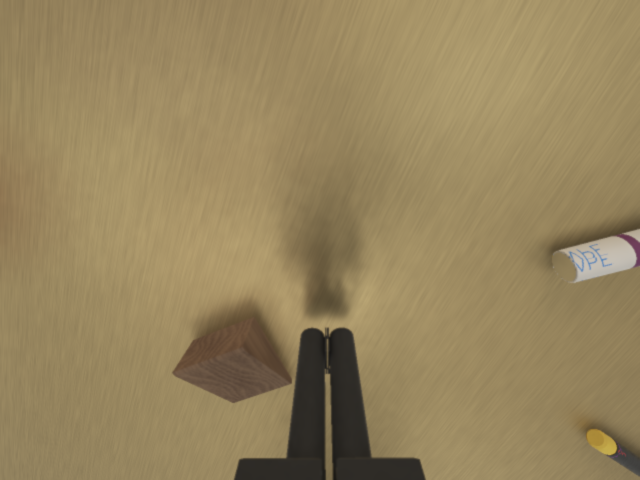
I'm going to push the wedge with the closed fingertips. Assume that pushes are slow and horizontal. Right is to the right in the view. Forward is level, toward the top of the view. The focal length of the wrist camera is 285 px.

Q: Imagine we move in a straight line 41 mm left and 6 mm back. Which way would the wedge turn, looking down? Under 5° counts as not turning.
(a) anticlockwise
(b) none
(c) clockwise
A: a
